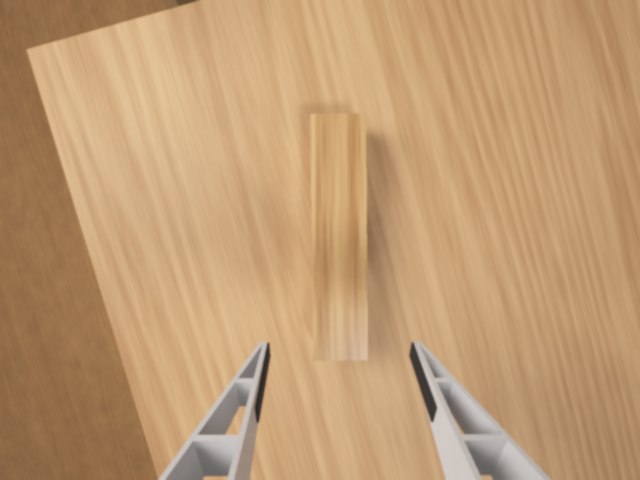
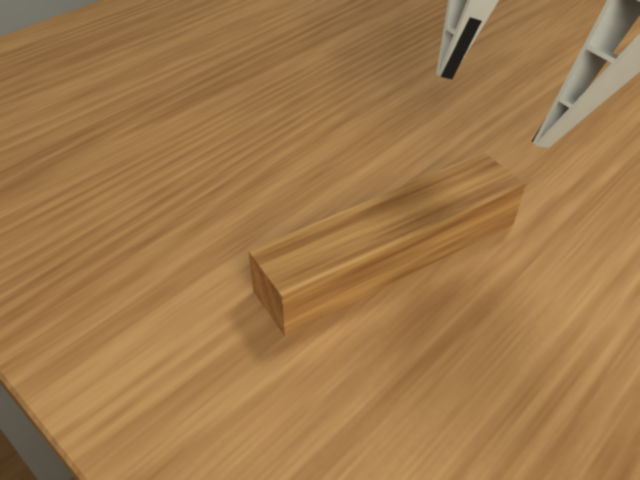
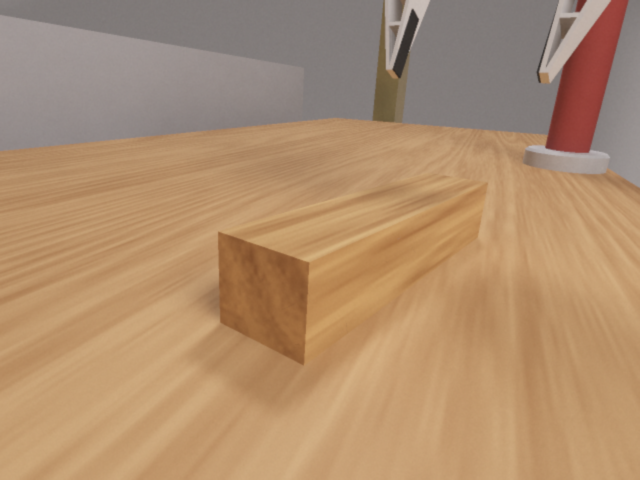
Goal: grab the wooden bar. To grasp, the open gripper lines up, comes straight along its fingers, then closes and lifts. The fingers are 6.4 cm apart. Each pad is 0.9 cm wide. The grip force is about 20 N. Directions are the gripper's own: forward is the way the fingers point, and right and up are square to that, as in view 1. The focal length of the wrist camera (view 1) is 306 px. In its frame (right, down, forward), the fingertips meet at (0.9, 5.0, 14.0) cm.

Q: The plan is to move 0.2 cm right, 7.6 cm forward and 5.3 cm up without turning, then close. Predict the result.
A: The fingers miss it, and close on air.

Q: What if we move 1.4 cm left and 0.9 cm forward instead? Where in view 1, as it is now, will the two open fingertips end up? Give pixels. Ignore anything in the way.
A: (244, 333) and (376, 333)

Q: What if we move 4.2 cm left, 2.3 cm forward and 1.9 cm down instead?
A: (202, 341) and (318, 341)

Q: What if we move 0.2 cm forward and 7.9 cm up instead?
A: (254, 178) and (439, 179)

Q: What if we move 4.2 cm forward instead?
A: (280, 293) and (390, 293)

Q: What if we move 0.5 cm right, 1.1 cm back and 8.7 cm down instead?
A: (288, 477) and (402, 477)

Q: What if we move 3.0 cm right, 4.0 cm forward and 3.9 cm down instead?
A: (330, 345) and (431, 345)
